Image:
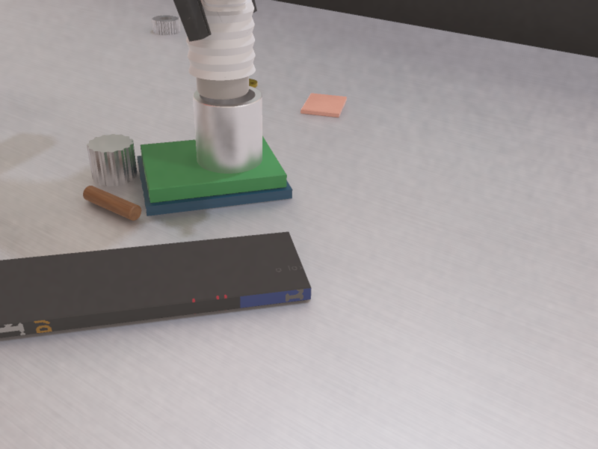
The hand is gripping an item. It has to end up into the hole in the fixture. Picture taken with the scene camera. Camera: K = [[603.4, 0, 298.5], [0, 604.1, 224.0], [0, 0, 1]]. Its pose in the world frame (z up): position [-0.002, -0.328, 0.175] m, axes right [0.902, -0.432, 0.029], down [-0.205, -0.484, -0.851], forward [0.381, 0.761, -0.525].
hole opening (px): (227, 94)
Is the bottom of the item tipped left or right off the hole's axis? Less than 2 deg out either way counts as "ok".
ok
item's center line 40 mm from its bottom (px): (219, 18)
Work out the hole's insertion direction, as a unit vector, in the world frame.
[0.00, 0.00, -1.00]
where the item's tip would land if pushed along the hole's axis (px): (223, 95)
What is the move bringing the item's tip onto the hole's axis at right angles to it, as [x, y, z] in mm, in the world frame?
[2.6, 0.2, 0.0]
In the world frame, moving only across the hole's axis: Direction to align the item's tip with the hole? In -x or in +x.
+x
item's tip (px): (223, 91)
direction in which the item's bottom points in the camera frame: [-0.02, 0.86, 0.51]
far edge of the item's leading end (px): (223, 83)
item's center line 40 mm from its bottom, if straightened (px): (220, 18)
